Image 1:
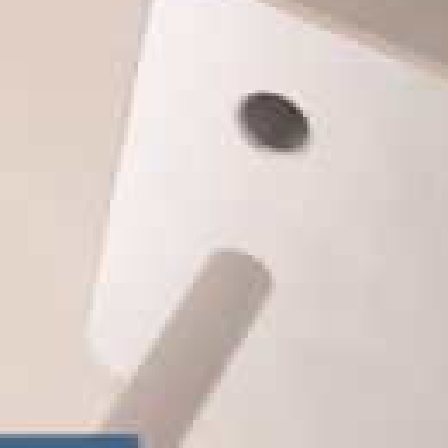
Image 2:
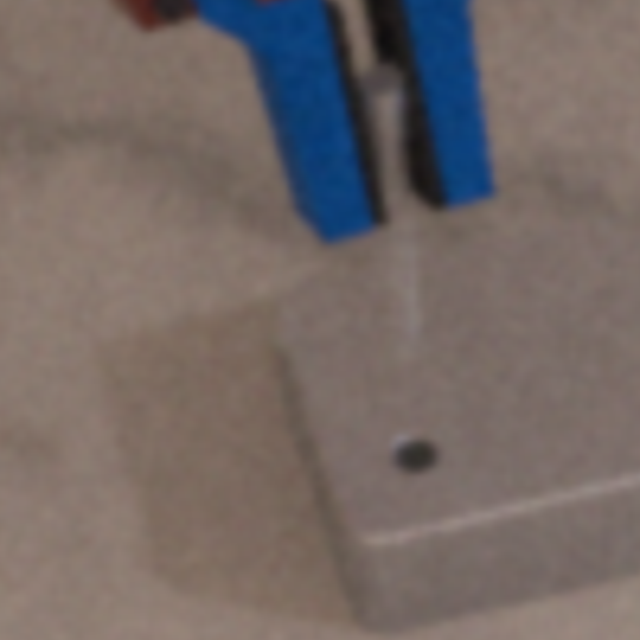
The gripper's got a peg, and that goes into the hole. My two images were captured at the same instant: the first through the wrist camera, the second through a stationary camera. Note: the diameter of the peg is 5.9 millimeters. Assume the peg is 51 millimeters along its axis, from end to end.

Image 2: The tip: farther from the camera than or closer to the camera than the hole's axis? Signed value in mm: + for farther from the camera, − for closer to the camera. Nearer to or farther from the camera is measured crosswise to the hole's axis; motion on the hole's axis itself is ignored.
4.6
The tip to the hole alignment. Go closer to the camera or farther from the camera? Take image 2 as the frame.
Closer
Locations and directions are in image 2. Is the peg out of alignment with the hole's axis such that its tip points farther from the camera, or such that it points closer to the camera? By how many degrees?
0°
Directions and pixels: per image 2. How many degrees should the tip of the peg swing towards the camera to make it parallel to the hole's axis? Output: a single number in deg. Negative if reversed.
0
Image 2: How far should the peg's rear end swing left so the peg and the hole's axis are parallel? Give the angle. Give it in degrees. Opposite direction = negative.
1
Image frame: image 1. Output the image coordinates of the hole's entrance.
(273, 125)
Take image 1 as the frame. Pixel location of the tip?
(239, 276)
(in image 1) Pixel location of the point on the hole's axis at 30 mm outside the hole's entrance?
(121, 352)
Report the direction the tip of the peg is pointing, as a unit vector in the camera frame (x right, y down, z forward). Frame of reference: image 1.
[0.48, -0.65, 0.58]
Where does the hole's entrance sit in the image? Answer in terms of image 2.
(416, 452)
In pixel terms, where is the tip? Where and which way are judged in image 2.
(398, 343)
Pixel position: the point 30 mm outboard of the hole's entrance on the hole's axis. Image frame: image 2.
(403, 307)
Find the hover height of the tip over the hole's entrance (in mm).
18.0
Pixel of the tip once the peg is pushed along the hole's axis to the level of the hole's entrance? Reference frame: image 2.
(405, 429)
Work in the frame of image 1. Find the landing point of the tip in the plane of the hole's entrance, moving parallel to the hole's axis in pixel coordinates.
(323, 145)
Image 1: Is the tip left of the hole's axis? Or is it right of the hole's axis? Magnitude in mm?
4.6 mm right
